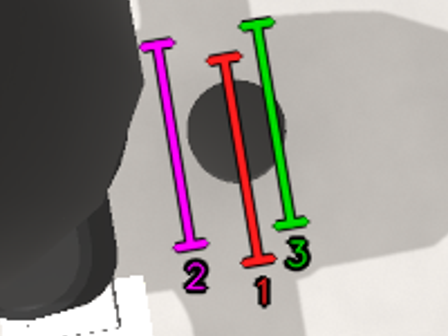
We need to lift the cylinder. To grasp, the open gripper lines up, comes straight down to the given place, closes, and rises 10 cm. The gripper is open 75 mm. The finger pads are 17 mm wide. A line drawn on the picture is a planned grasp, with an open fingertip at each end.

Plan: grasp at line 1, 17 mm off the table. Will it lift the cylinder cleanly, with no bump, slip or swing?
Yes
